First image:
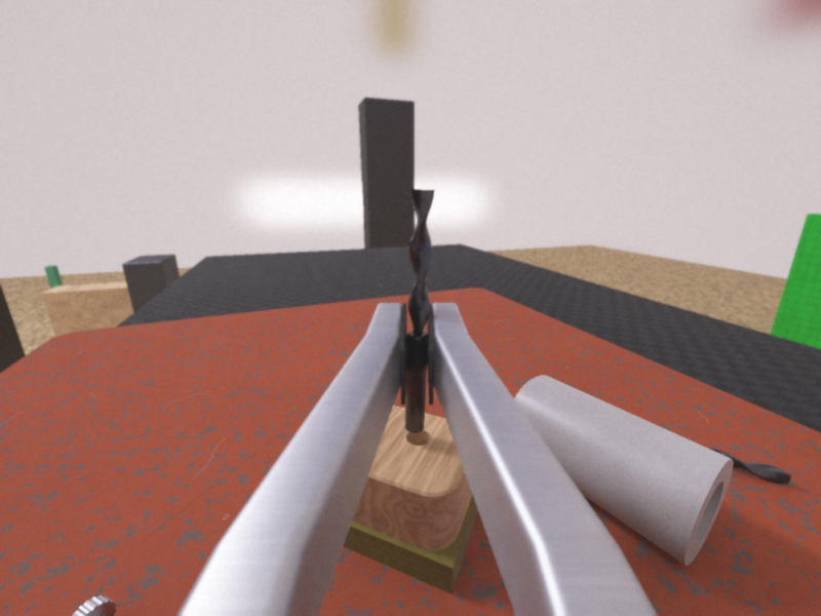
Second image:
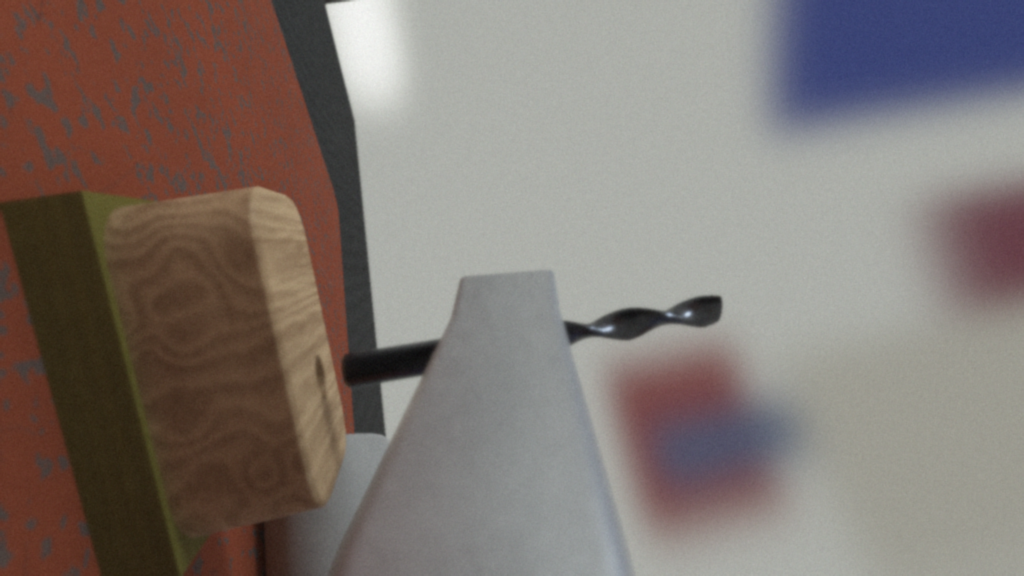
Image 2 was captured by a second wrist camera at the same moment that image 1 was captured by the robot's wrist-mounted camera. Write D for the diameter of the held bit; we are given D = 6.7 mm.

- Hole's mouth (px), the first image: (418,436)
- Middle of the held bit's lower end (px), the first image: (414,428)
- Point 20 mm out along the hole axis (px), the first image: (418,386)
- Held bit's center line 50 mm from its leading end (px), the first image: (419,286)
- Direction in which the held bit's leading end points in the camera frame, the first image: [-0.03, 0.95, 0.31]
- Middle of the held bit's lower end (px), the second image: (344,371)
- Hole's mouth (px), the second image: (321,377)
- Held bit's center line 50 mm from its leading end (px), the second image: (593,329)
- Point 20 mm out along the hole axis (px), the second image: (423,356)
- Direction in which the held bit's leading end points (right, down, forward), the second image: [-0.98, 0.15, -0.15]
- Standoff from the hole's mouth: 4.8 mm
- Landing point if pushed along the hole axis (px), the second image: (318,376)
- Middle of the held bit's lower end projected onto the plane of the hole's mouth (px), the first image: (414,440)
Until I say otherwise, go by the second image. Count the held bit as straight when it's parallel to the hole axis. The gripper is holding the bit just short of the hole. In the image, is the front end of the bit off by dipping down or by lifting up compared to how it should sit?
up
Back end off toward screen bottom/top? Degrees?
Toward screen bottom, 2°
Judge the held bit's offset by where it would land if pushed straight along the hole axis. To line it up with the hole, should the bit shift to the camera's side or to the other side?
the other side
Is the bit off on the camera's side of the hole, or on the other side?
the camera's side
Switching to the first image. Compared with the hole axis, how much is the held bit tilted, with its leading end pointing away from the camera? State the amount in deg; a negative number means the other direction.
1
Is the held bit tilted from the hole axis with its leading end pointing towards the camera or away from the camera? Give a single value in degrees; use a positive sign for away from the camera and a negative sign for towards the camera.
1
